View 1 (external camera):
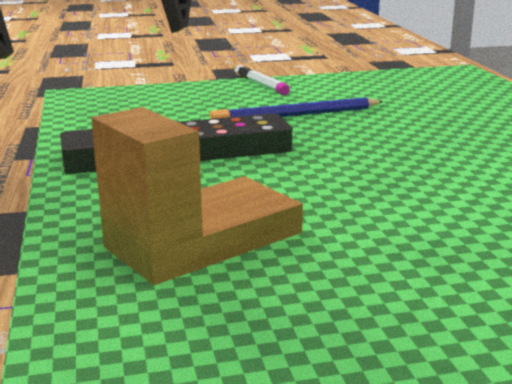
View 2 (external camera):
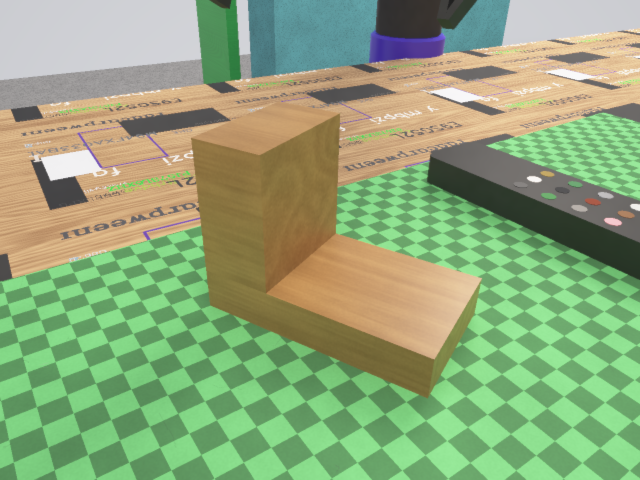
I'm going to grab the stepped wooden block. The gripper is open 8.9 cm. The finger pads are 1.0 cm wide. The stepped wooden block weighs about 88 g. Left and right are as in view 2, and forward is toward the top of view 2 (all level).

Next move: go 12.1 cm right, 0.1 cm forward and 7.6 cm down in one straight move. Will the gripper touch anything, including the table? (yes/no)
no
